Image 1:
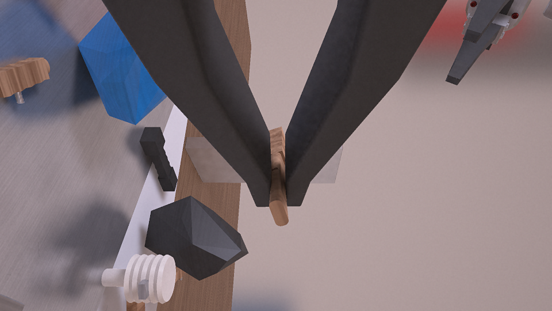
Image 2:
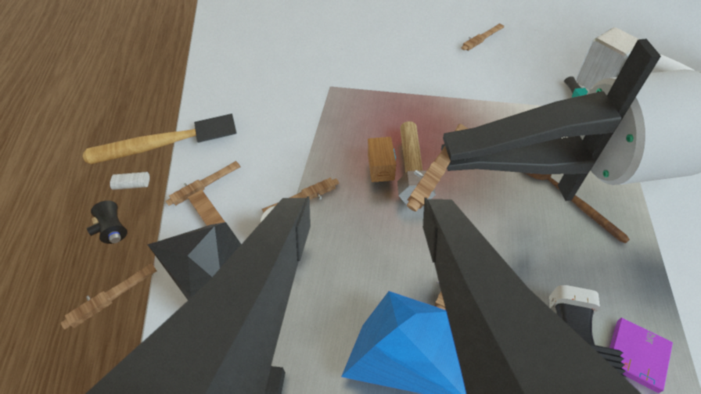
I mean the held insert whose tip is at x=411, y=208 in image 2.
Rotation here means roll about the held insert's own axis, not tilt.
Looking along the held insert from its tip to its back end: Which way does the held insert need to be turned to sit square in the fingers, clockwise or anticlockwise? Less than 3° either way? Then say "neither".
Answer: anticlockwise
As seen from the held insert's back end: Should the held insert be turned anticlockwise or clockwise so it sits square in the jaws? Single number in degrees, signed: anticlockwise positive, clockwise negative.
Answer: -18
